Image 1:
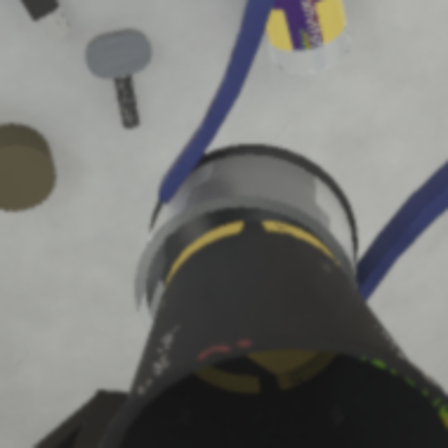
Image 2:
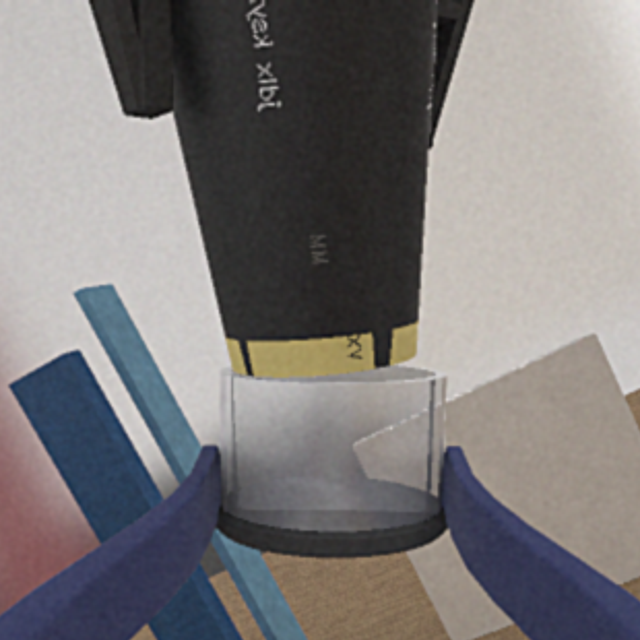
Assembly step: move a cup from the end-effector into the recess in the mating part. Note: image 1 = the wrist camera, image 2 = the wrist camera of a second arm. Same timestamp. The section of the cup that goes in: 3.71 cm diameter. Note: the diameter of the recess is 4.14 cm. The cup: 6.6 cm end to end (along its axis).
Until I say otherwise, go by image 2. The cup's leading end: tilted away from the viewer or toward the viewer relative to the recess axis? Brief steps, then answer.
If it were straight, the cup would be seen about 85° from end-on
It's seen about 82° from end-on
Its tail end leans 85 - 82 = 3° toward the viewer, so its leading end points away from the viewer
=> away

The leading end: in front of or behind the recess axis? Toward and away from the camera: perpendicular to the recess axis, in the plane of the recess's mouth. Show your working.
Image 2: leading end at (324, 360), recess at (333, 371)
Image 1: leading end at (255, 302), recess at (245, 297)
Let g be the gap along the axis, d the offset away from image 2's camera, and s the offset to the right in image 2
s ≈ -1.9 mm
In image 2 it looks 2.2 mm out along the axis: 1.0 g + 0.09 d = 2.2
In image 1 it looks 0.8 mm out along the axis: 0.45 g + 0.8 d - 0.4 s = 0.8
Solving: g = 2.3 mm, d = -1.3 mm
=> in front

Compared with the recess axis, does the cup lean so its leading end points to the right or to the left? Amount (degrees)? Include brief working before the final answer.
Leading end at (324, 360)
50 mm back along its center line: (301, 90)
If it were straight, that would be at (327, 93)
The difference has a component of 25.6 px to the left
At about 5.36 px/mm, that's 25.6 / 5.36 = 4.8 mm
Its tail end leans asin(4.8 / 50) = 6° that way, so its leading end points to the right
=> 6° right
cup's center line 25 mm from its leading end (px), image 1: (265, 362)
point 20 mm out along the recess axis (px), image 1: (238, 343)
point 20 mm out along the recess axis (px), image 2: (334, 270)
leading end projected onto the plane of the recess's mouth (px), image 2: (324, 371)
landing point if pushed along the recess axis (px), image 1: (256, 297)
